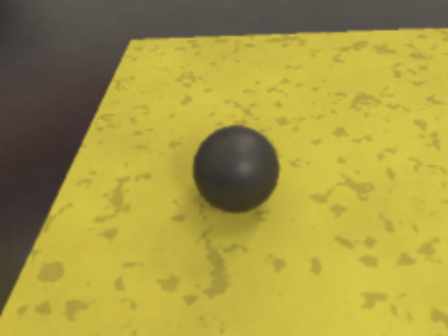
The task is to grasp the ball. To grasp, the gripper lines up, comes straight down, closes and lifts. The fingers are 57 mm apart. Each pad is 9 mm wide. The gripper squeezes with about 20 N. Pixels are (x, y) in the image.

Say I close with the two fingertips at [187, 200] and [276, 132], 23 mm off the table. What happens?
It's held firmly, and lifts cleanly.
